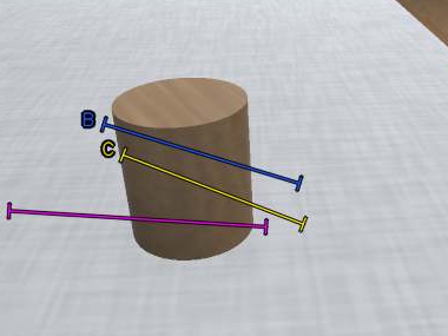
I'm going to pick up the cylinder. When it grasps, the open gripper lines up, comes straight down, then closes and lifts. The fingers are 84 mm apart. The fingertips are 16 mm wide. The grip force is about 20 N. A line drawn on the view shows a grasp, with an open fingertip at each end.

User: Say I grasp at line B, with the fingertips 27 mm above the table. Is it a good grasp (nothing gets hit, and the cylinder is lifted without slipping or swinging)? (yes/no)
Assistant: yes
